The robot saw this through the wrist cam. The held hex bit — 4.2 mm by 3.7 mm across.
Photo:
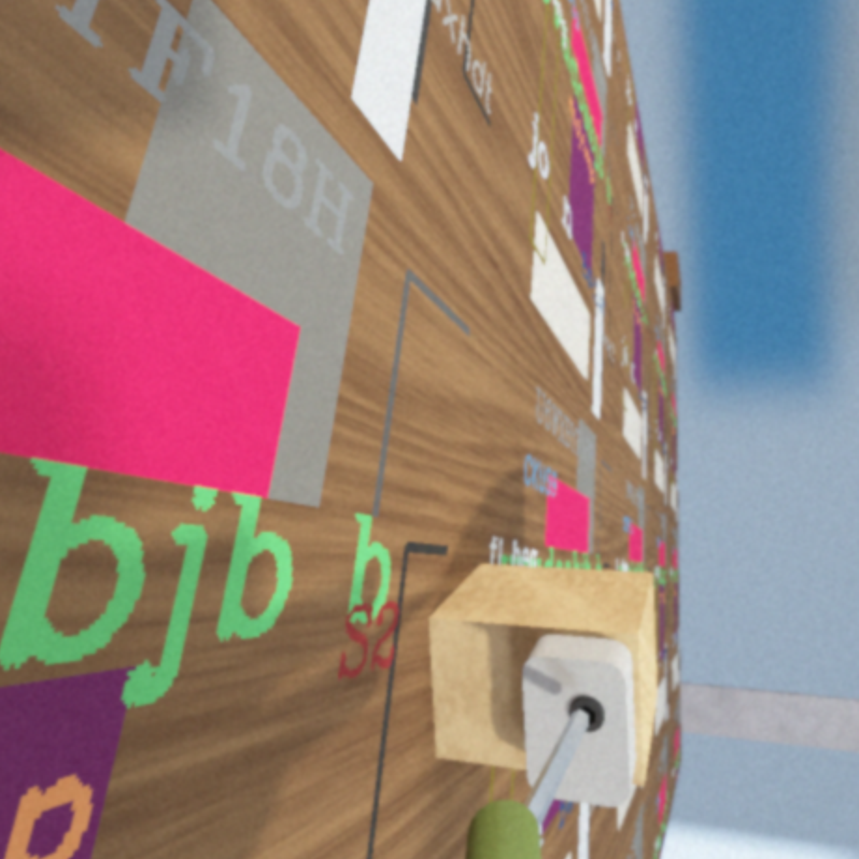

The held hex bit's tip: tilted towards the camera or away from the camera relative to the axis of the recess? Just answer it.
away
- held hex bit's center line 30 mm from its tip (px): [535, 806]
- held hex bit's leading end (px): [580, 718]
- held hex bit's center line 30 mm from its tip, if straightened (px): [546, 821]
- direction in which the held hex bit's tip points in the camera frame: [0.31, 0.02, 0.95]
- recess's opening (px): [586, 715]

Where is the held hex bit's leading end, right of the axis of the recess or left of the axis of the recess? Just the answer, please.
left

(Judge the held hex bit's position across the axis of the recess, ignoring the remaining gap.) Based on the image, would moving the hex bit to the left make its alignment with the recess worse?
Yes

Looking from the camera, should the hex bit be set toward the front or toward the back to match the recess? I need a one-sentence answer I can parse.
It should be set toward the back.

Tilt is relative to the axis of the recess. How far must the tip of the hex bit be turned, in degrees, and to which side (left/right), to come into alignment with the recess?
5 degrees, left

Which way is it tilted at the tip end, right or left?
right
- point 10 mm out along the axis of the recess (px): [577, 743]
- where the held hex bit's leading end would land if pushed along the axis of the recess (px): [585, 705]
